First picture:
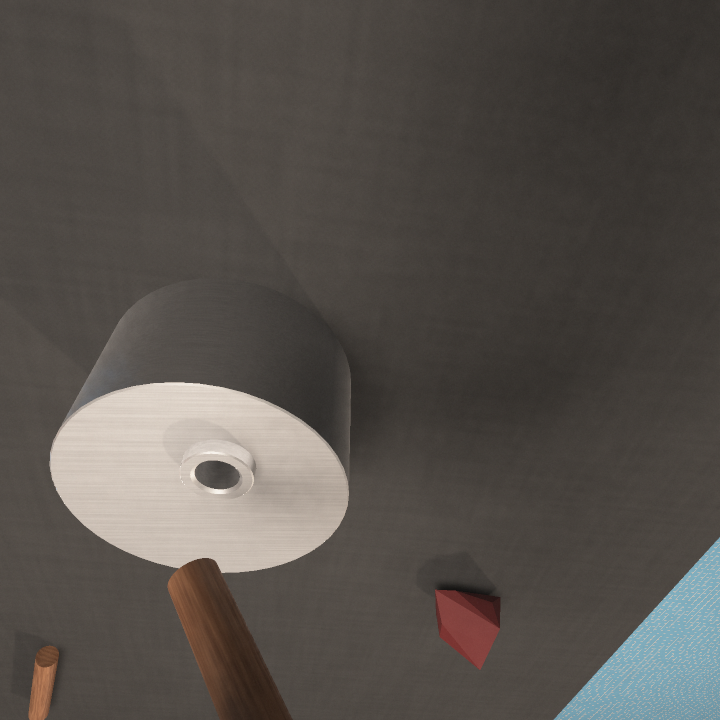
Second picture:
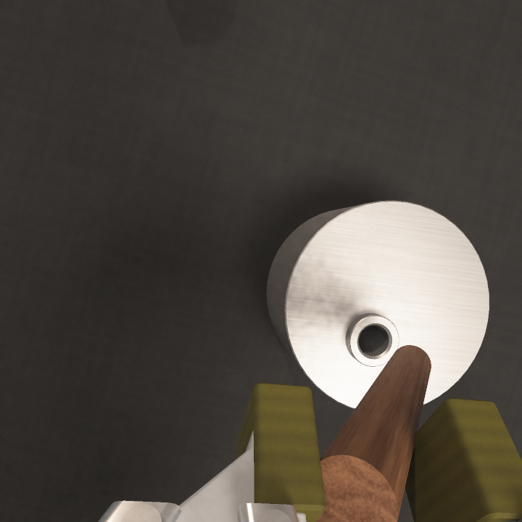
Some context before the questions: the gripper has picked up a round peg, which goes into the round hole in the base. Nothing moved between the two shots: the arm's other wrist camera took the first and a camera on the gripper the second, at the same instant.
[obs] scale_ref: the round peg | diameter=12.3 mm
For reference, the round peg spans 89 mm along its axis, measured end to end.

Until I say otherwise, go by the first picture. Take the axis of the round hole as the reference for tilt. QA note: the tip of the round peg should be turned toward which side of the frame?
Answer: Right
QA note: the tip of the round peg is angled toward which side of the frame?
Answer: Left
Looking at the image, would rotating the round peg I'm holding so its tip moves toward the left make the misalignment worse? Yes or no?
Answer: Yes
